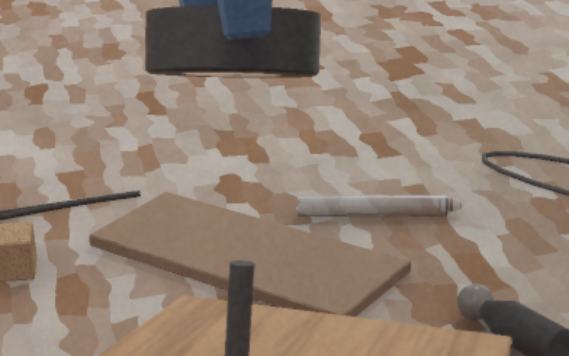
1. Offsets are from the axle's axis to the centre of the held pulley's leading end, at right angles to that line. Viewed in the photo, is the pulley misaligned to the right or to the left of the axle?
Left
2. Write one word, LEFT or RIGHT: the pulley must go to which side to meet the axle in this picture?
RIGHT
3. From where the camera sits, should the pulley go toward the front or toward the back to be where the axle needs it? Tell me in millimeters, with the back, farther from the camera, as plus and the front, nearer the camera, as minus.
-7.6 mm
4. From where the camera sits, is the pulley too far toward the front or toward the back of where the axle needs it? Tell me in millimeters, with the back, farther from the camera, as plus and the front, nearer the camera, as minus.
+7.6 mm
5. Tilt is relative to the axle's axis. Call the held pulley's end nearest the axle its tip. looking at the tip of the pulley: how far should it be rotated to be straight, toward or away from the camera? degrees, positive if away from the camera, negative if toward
+6°
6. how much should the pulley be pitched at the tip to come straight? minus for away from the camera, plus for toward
-6°
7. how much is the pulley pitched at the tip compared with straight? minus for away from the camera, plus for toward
+6°
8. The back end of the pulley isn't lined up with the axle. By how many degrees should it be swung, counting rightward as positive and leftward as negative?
+2°
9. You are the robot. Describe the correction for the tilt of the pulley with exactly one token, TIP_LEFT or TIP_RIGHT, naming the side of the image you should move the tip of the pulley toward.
TIP_LEFT
